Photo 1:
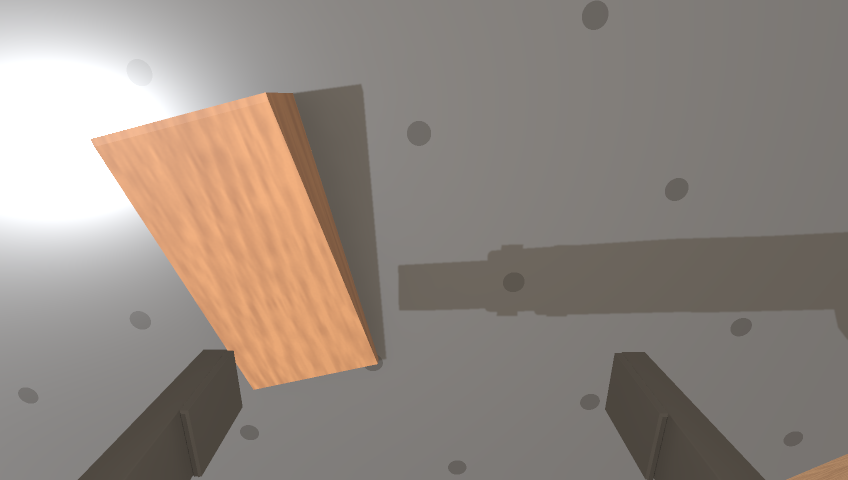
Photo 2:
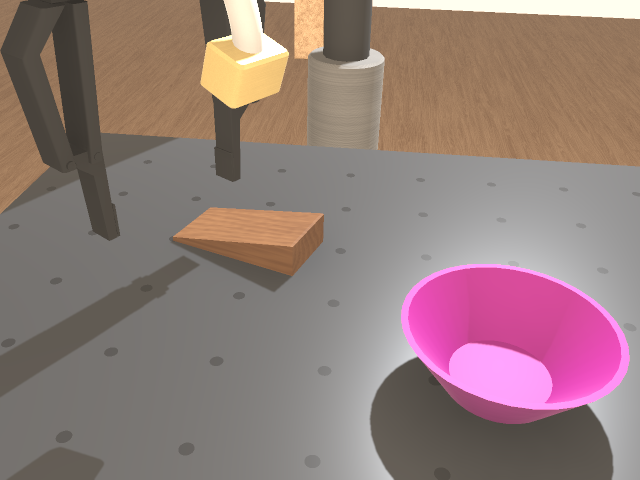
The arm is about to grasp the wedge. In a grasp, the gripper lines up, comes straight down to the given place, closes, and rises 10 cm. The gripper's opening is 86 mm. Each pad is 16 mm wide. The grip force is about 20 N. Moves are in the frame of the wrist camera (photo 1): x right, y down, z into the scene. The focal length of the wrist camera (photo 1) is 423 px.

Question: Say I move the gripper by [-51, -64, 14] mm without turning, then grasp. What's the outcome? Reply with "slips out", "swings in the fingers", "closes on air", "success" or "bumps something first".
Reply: success
